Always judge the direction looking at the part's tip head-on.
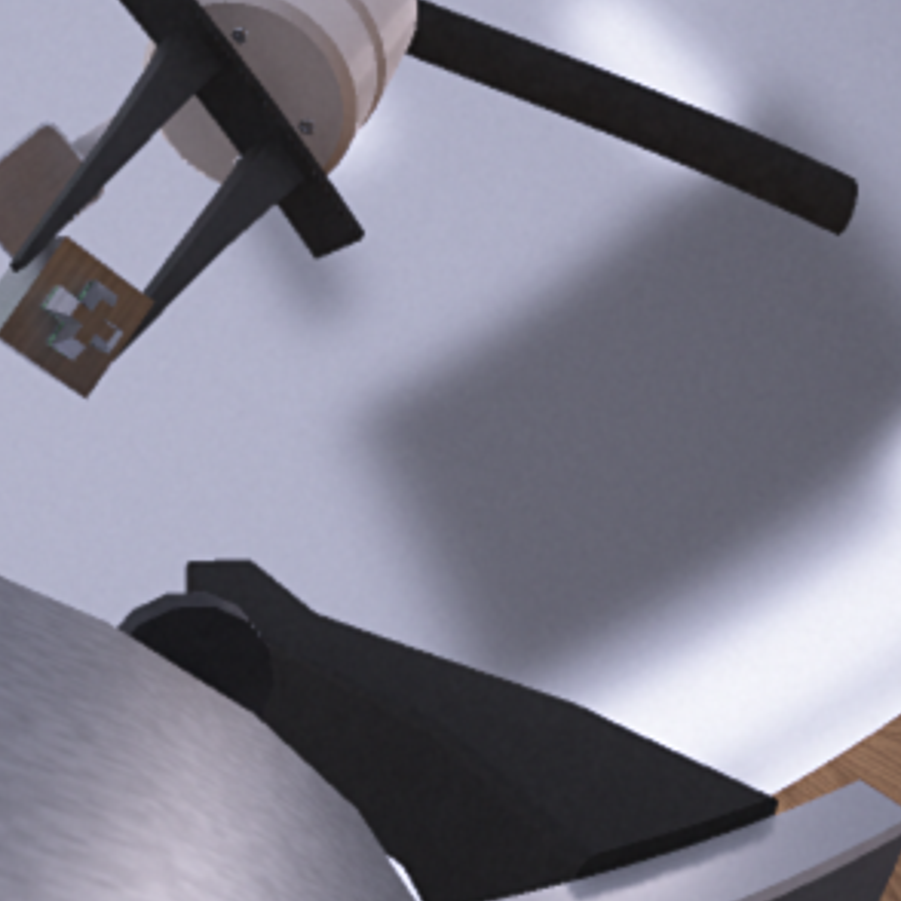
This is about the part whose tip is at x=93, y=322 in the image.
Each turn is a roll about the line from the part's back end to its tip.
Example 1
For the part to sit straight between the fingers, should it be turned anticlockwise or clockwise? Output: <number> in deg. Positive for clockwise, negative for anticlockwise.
14

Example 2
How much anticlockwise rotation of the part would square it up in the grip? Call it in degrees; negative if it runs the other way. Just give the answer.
-14
